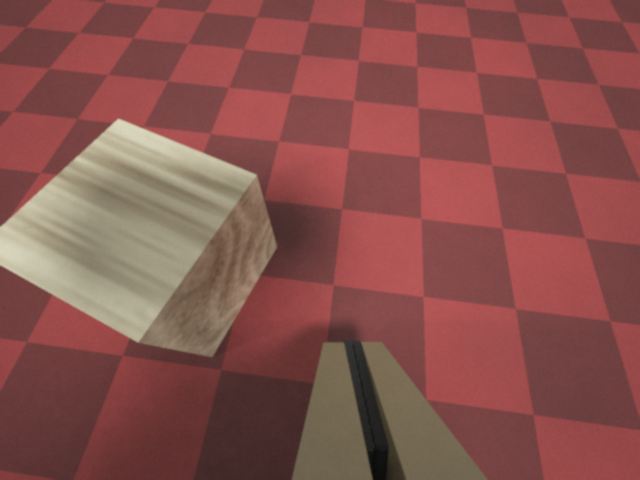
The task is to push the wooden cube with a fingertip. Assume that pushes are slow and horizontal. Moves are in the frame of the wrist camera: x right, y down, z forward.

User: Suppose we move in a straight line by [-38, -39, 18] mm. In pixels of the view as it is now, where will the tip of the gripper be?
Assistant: [231, 219]

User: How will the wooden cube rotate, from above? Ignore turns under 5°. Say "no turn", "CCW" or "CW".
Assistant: CCW
